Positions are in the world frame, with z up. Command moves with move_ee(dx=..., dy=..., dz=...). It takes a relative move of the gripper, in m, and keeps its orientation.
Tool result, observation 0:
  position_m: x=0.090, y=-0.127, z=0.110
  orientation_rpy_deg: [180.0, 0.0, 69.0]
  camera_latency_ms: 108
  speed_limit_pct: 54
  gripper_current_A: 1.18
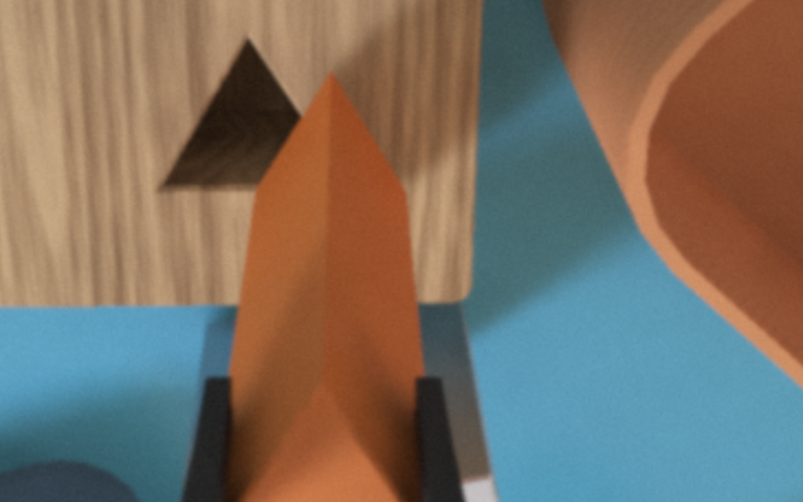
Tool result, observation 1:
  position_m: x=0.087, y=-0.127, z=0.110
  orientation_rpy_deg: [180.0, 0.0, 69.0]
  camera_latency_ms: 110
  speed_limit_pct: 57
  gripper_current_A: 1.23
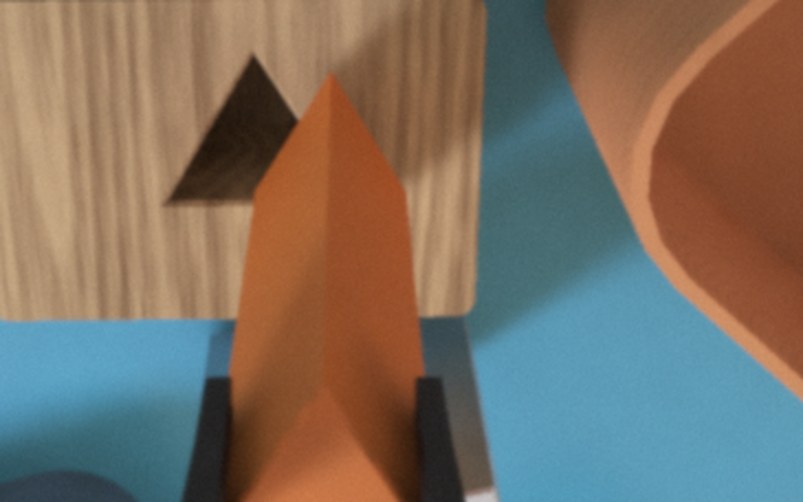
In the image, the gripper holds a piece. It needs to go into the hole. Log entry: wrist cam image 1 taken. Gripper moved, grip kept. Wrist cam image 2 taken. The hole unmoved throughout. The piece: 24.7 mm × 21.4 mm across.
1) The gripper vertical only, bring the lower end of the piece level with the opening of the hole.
move_ee(dx=0.000, dy=0.000, dz=0.000)

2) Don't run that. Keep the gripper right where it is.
move_ee(dx=0.000, dy=0.000, dz=0.000)

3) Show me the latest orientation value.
[180.0, 0.0, 69.0]
